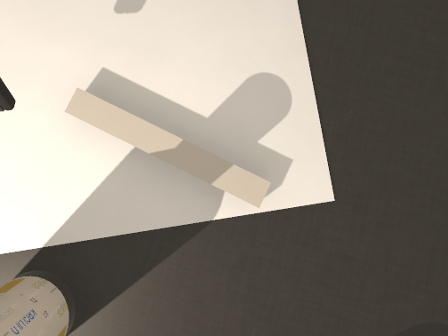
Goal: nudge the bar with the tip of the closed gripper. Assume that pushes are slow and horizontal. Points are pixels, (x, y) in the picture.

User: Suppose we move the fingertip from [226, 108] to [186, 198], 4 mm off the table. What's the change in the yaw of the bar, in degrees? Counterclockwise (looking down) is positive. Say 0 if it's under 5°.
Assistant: -30

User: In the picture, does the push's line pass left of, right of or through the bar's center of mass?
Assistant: Right of it

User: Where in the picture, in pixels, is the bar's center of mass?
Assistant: [167, 147]

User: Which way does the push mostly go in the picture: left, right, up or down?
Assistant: down
